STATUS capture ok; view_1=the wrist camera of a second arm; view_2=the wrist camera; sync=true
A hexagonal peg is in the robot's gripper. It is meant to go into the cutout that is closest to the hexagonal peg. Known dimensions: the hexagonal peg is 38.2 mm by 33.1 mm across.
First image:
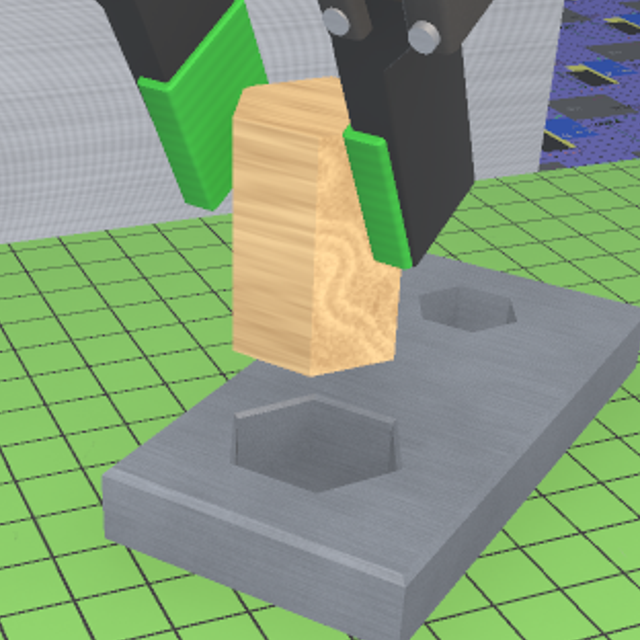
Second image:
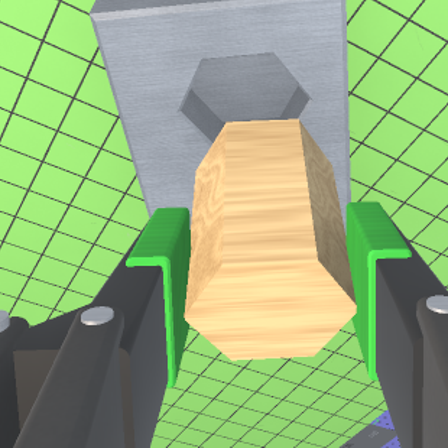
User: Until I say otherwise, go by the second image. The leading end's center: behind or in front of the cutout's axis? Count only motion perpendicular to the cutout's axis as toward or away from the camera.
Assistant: Behind

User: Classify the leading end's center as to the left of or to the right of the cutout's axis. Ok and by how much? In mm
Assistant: Right, 5.6 mm

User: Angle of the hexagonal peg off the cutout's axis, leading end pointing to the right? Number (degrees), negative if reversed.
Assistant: -1

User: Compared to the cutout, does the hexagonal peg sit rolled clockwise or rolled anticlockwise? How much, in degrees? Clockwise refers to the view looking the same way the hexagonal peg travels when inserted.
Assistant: Clockwise, 4°

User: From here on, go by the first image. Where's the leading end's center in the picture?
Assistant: (316, 334)

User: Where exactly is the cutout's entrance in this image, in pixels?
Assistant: (315, 440)

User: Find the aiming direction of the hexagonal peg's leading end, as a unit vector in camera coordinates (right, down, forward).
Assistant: [-0.01, 0.81, 0.59]

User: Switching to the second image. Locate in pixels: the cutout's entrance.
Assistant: (244, 106)

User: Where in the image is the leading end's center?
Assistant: (264, 168)

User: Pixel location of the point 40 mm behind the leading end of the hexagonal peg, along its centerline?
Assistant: (270, 284)

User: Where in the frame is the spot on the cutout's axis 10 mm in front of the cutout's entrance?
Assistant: (244, 126)

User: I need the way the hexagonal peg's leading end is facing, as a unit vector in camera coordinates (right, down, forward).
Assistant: [-0.05, -0.57, 0.82]

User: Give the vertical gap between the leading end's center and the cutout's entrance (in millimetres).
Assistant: 21.0 mm

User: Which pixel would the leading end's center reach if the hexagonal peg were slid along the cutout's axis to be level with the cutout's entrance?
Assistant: (263, 123)

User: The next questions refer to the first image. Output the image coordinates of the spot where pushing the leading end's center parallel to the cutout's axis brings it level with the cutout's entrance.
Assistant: (311, 421)
